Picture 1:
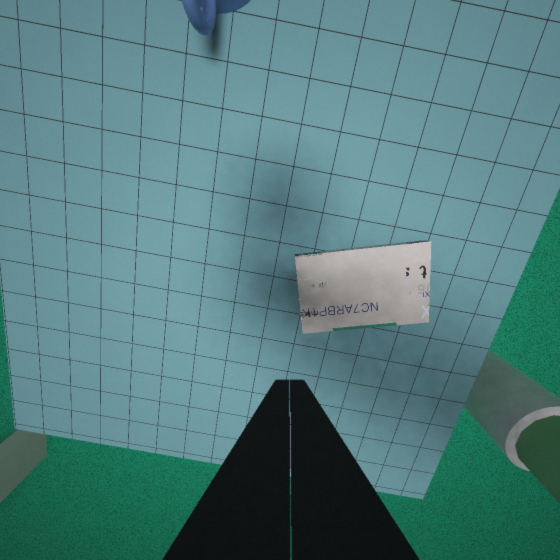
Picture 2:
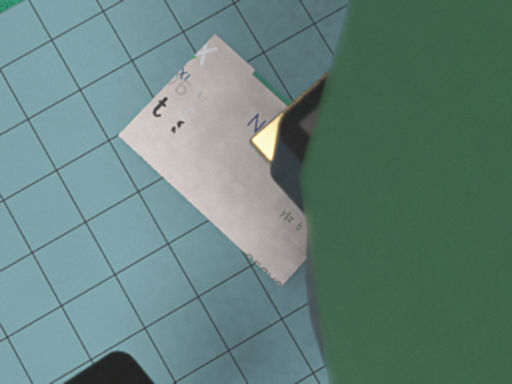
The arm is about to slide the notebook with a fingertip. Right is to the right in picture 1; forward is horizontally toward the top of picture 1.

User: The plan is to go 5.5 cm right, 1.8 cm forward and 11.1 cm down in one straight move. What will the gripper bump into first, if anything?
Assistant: Nothing
